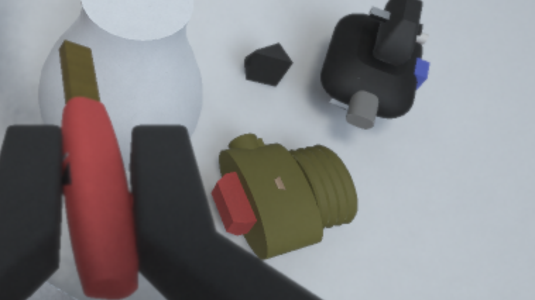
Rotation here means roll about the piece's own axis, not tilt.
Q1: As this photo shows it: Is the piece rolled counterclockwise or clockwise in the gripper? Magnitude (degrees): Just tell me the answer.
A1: 29° clockwise
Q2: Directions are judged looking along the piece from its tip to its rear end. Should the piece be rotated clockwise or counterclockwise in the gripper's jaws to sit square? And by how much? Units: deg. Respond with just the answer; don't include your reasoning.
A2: 29° clockwise
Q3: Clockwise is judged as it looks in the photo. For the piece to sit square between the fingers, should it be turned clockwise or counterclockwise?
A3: counterclockwise
